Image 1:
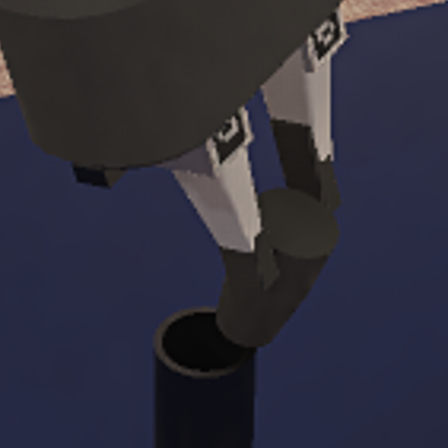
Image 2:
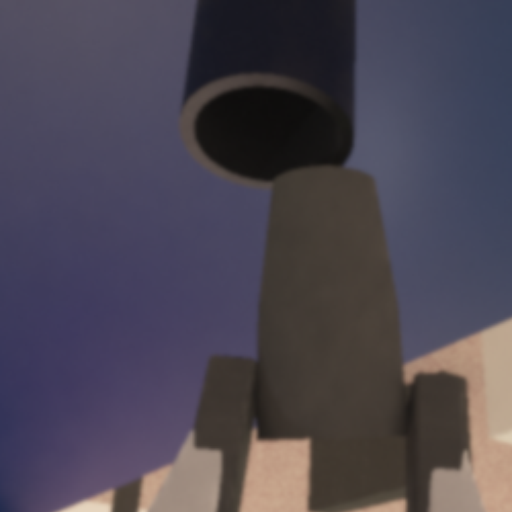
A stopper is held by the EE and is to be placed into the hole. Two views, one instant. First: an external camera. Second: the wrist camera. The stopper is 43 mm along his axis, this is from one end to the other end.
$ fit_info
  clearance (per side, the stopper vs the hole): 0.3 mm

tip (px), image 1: [246, 322]
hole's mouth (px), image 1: [205, 341]
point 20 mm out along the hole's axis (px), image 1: [206, 288]
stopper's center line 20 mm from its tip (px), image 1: [268, 276]
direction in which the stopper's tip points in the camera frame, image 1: [-0.36, 0.63, 0.69]
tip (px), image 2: [324, 185]
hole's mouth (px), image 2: [267, 138]
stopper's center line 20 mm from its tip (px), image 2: [328, 300]
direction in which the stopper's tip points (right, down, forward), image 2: [-0.04, -0.99, 0.15]
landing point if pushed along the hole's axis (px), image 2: [324, 168]
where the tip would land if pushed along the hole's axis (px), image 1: [245, 331]

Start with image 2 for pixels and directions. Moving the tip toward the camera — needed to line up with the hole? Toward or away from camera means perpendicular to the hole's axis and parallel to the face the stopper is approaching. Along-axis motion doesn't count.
yes

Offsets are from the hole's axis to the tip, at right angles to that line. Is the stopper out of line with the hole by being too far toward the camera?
No

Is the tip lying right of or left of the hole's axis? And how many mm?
10 mm right

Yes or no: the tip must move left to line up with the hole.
yes

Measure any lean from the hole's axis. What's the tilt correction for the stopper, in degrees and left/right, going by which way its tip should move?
5° right

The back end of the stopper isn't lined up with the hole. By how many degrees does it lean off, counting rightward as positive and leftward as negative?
+5°

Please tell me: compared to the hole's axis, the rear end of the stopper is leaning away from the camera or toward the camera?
away

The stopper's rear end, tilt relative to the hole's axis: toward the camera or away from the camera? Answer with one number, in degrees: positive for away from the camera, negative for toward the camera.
17
